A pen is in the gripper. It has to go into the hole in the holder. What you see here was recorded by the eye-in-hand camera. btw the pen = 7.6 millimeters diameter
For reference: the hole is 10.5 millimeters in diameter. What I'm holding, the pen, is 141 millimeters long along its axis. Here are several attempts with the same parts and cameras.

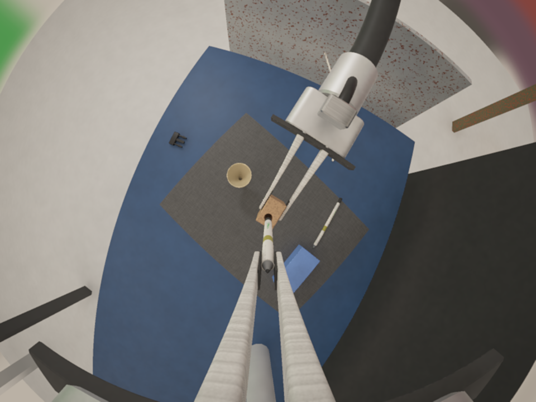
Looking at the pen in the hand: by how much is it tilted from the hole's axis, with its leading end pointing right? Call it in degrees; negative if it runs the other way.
0
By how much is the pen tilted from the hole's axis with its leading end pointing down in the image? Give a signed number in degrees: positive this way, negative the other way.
0
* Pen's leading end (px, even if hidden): [268, 220]
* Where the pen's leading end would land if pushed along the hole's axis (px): [268, 217]

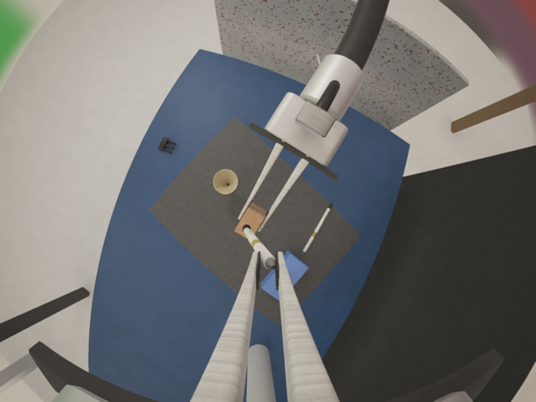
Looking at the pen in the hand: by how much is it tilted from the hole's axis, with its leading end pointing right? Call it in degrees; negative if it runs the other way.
-12
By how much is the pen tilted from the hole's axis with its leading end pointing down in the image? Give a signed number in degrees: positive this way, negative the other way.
5
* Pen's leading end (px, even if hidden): [245, 229]
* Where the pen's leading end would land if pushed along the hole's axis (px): [246, 226]

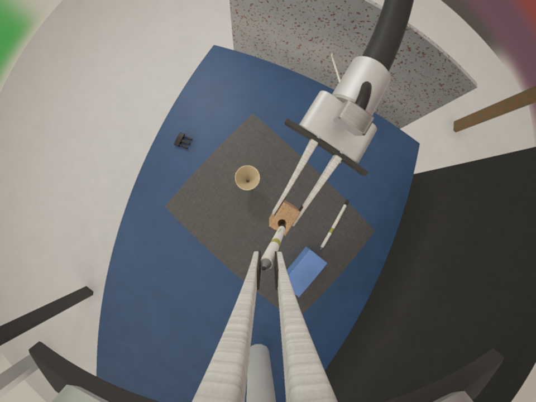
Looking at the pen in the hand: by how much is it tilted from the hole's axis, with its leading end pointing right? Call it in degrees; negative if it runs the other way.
8
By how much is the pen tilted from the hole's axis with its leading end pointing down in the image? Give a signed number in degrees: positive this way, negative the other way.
4
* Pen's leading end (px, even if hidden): [282, 227]
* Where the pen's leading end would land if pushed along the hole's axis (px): [281, 224]

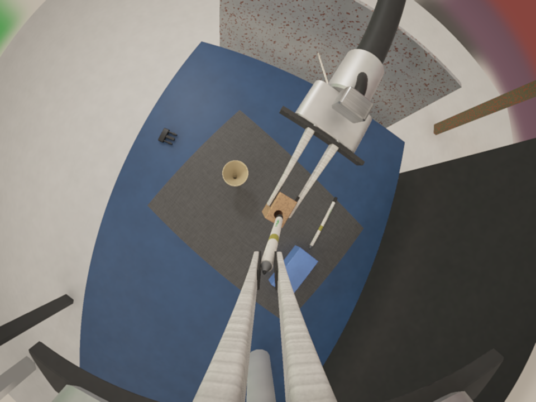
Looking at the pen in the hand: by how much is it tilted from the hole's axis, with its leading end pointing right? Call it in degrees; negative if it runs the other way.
12
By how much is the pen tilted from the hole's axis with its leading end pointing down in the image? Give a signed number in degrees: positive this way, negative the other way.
-3
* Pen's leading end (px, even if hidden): [279, 217]
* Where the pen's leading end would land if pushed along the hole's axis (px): [279, 216]

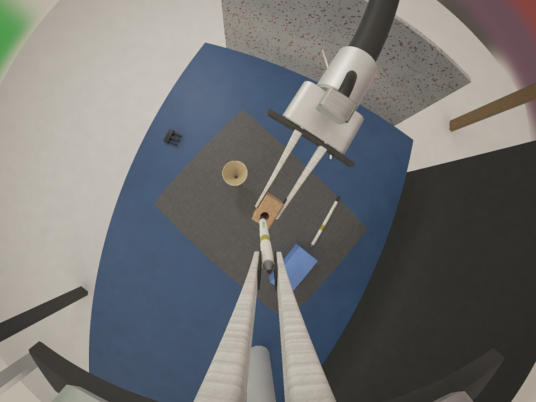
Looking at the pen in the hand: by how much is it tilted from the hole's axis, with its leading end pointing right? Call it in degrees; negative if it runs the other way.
-2
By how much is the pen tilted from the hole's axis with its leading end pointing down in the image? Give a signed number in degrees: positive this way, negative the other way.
0
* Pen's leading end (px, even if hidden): [262, 219]
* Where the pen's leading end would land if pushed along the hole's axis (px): [262, 218]

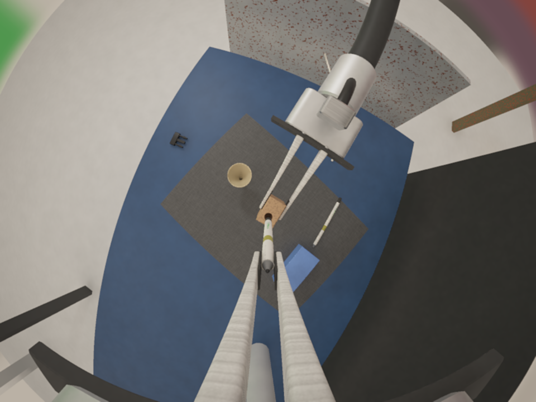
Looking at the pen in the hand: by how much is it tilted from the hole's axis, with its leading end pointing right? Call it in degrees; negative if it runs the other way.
0
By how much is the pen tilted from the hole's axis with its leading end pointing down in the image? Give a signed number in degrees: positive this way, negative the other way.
0
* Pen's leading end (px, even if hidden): [268, 220]
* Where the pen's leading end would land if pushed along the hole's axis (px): [268, 217]

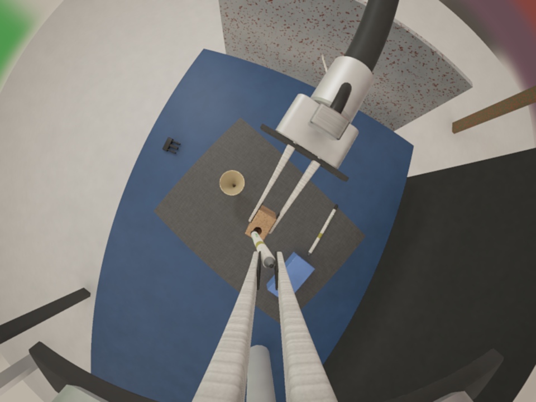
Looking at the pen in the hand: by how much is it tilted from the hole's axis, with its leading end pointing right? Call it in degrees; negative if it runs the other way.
-8
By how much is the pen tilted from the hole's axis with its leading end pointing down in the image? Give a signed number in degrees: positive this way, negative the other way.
7
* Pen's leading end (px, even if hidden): [253, 233]
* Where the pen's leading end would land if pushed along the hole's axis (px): [254, 231]

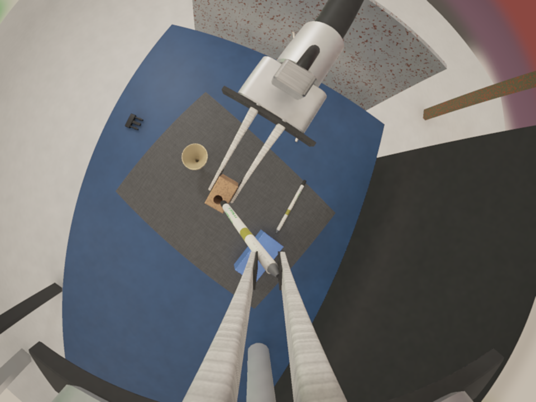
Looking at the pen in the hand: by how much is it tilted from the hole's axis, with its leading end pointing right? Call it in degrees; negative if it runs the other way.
-15
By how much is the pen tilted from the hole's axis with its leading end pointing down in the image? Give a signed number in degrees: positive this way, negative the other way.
-7
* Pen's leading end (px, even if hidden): [223, 203]
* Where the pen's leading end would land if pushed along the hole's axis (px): [223, 202]
